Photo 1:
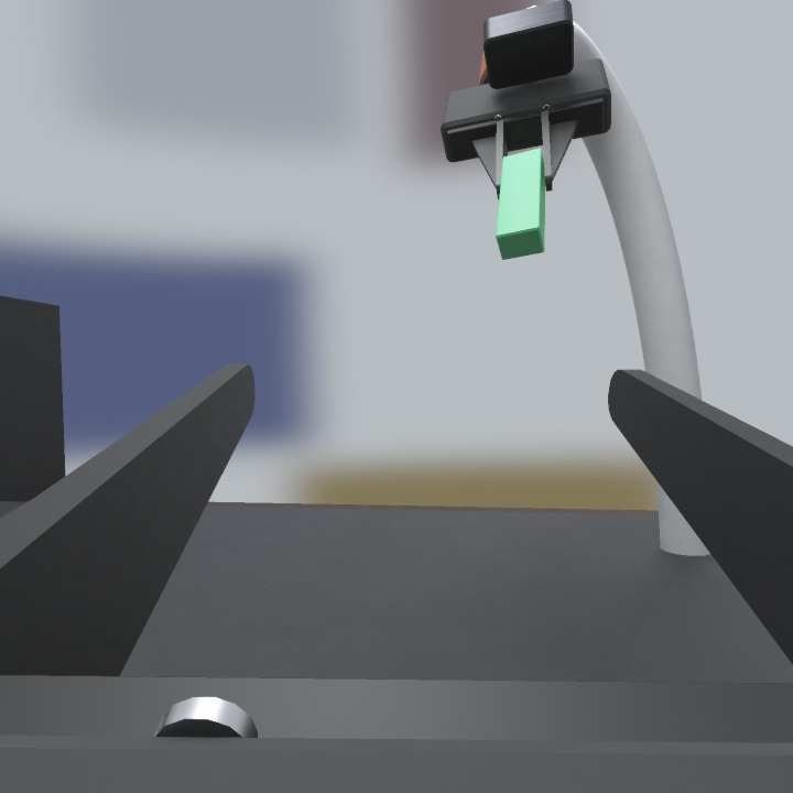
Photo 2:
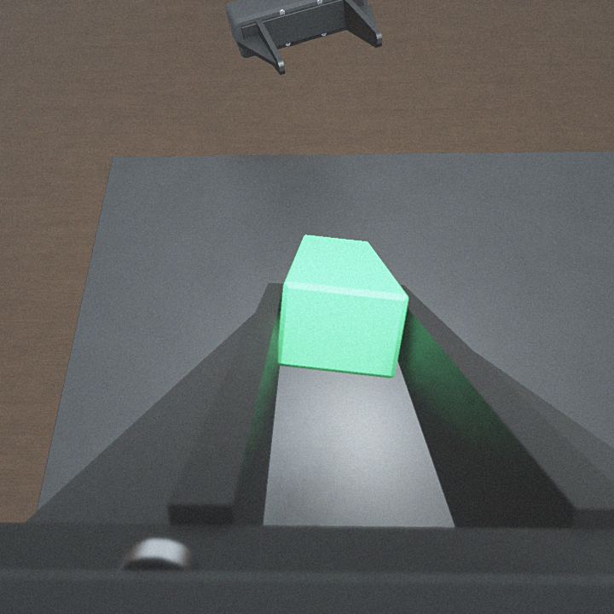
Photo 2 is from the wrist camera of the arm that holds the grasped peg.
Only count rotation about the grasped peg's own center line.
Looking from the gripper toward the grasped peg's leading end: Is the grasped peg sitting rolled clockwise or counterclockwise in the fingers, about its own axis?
Clockwise
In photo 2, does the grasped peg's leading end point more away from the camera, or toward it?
Away
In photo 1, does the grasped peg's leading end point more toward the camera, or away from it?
Toward
